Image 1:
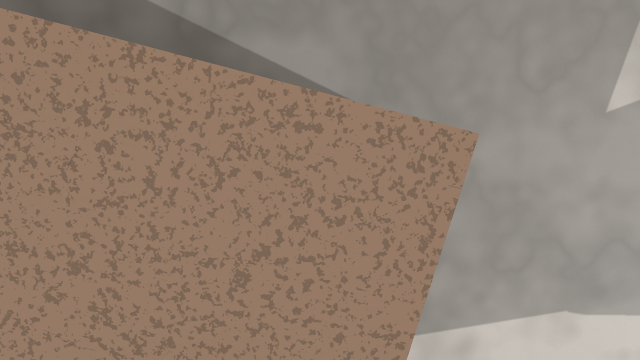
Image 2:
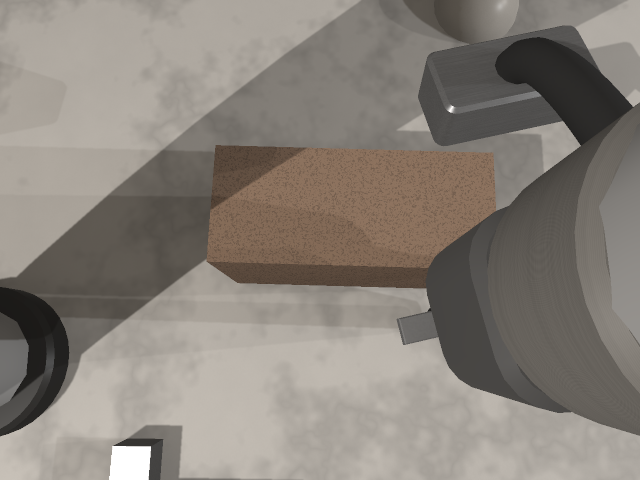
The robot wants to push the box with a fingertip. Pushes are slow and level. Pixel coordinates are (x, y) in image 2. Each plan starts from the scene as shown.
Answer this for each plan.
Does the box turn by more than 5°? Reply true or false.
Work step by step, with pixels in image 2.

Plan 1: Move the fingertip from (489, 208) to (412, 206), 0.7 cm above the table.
Center of mass: (348, 226)
Looking along the push, its line passes 2.4 cm right of the center of mass.
Pushing on the right turns it counterclockwise.
Answer: true

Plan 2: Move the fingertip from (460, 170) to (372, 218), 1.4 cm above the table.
Center of mass: (348, 226)
Looking along the push, its line passes 0.3 cm right of the center of mass.
The fingertip meets that side 59° from head-on, so it slides along it, and the force ends up left of the center of mass.
That turns it clockwise.
Answer: true

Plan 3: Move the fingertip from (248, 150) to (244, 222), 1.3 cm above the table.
Center of mass: (348, 226)
Looking along the push, its line passes 6.4 cm right of the center of mass.
Pushing on the right turns it counterclockwise.
Answer: true

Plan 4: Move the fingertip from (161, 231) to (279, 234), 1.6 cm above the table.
Center of mass: (348, 226)
Looking along the push, its line passes 0.1 cm left of the center of mass.
That leaves almost no lever to turn it.
Answer: false

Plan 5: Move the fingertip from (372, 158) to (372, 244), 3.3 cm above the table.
Center of mass: (348, 226)
Looking along the push, its line passes 1.5 cm left of the center of mass.
Pushing on the left turns it clockwise.
Answer: true

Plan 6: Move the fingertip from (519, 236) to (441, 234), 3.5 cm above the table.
Center of mass: (348, 226)
Looking along the push, its line passes 0.1 cm left of the center of mass.
That leaves almost no lever to turn it.
Answer: false

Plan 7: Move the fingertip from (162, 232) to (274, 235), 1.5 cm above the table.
Center of mass: (348, 226)
The line of the push goes through the center of mass.
That leaves almost no lever to turn it.
Answer: false

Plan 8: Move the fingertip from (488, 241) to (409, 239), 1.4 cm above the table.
Center of mass: (348, 226)
The line of the push goes through the center of mass.
That leaves almost no lever to turn it.
Answer: false
